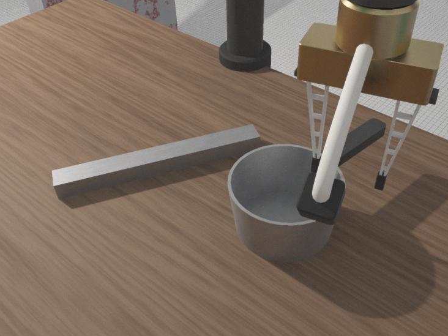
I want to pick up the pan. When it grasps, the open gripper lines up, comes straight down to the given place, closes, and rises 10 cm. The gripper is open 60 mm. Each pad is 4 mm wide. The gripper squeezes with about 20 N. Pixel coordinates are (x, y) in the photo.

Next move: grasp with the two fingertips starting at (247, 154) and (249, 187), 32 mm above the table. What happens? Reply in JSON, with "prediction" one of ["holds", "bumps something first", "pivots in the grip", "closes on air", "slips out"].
{"prediction": "pivots in the grip"}
